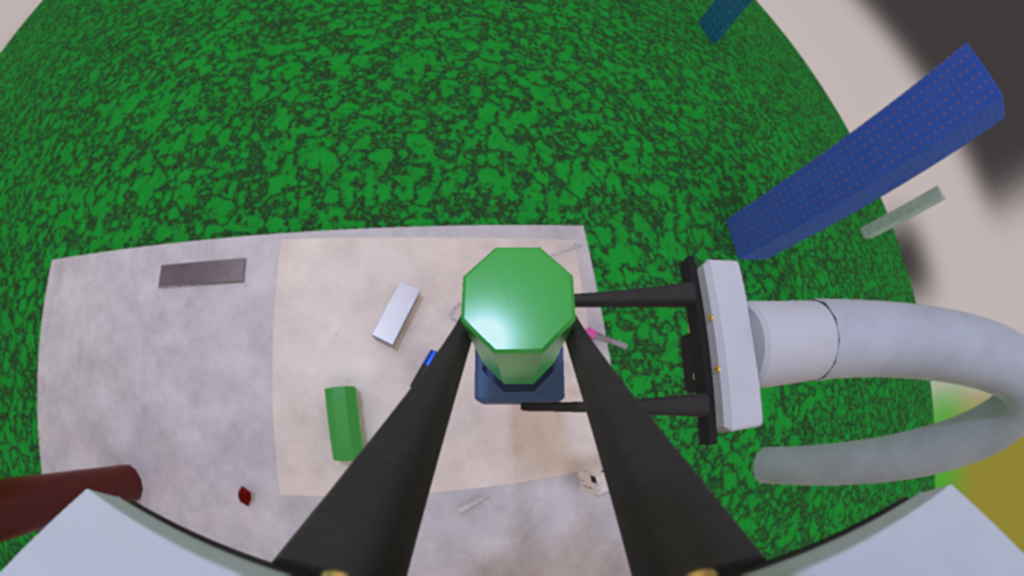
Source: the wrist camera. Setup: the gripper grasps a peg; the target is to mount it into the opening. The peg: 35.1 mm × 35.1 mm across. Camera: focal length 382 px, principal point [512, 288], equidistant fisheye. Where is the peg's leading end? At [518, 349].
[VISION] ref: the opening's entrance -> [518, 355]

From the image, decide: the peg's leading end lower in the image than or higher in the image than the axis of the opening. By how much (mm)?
0.7 mm lower

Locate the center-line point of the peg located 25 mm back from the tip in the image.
[518, 338]

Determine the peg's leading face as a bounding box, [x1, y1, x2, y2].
[486, 319, 550, 381]

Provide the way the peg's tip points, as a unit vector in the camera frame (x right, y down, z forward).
[0.02, 0.36, 0.93]

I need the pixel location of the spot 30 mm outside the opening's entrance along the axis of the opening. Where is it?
[518, 344]

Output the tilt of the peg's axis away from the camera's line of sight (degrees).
12

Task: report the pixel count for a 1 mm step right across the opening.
1.8

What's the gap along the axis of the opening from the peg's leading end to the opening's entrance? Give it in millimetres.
Unclear when looking along the axis: about 10 to 33 mm. A look from the side would settle it.

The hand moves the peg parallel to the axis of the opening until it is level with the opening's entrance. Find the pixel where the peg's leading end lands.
[518, 357]
